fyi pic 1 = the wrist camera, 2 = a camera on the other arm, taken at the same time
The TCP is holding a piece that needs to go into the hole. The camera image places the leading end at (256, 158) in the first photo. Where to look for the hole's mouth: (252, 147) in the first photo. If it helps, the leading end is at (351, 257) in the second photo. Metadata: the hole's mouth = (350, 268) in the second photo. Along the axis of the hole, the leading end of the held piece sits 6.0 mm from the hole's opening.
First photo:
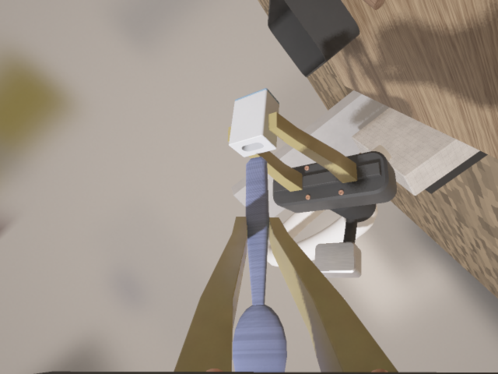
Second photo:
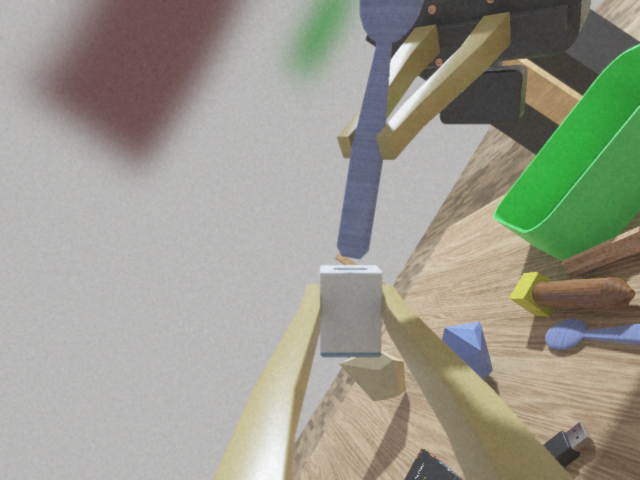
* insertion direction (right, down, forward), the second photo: [0.00, 0.99, 0.10]
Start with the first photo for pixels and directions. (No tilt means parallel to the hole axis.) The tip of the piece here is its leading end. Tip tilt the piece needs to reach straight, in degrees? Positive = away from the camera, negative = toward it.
-8°
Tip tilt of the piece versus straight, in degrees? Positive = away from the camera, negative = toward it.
+8°
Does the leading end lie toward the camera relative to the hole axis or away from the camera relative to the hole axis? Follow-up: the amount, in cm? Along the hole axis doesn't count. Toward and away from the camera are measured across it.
away, 0.5 cm
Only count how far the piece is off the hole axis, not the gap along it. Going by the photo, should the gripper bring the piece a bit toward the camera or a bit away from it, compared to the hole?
A bit toward the camera, 5 mm.
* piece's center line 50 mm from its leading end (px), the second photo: (368, 144)
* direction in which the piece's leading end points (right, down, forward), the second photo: [-0.15, 0.99, 0.04]
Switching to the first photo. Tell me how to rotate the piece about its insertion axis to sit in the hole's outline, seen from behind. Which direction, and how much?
Counterclockwise, 16 degrees
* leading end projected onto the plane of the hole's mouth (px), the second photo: (351, 271)
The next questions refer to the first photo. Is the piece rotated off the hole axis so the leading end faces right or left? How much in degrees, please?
left, 5 degrees
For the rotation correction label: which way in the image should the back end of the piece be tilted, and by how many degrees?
Left, 5°
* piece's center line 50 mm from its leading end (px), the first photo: (257, 227)
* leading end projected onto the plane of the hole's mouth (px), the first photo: (257, 151)
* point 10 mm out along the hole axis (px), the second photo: (350, 247)
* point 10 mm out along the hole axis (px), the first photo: (251, 160)
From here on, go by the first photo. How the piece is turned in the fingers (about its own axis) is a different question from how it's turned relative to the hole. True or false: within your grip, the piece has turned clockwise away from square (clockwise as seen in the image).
False
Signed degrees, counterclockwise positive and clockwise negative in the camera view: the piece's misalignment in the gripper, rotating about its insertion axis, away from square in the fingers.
21°
